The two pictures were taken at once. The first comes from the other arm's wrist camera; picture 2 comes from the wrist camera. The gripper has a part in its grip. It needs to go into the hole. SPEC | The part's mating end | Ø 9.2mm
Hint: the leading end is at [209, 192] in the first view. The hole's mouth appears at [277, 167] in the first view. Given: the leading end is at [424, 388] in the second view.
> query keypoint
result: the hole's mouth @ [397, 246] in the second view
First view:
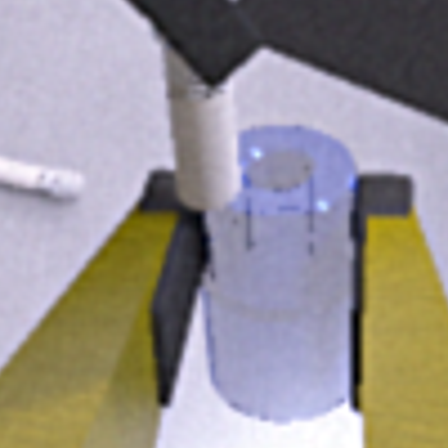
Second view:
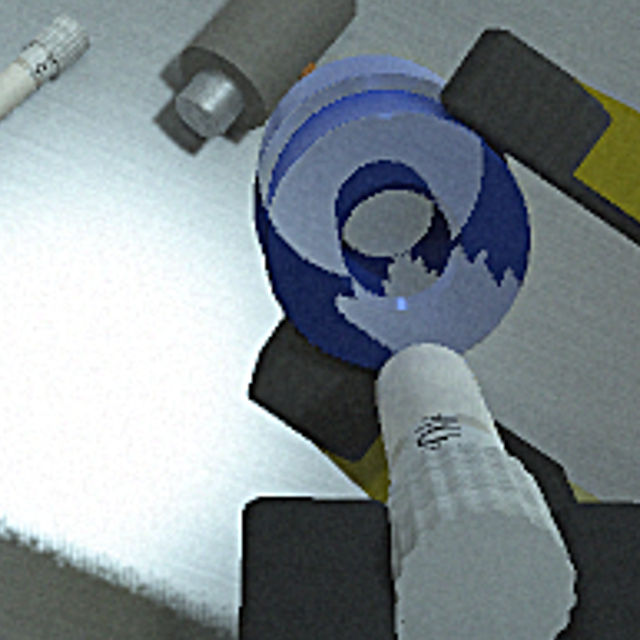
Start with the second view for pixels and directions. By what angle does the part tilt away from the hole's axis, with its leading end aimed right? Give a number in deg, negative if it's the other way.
0
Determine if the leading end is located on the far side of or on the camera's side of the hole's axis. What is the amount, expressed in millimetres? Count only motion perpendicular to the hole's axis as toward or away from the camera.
13 mm to the far side
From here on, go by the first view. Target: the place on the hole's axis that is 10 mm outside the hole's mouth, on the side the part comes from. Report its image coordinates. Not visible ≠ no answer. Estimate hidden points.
[274, 112]
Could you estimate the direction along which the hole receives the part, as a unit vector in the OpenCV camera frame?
[0.03, 0.87, 0.49]
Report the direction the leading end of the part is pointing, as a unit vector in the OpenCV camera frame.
[0.03, 0.87, 0.49]
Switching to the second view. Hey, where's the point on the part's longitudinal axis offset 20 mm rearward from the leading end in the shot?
[450, 475]
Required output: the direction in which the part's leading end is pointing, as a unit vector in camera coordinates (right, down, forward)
[0.03, -0.28, 0.96]
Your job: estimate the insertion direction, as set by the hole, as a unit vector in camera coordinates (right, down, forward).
[0.03, -0.28, 0.96]
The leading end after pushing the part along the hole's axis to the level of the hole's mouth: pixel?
[422, 380]
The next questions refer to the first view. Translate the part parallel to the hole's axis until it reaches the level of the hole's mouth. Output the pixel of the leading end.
[210, 203]
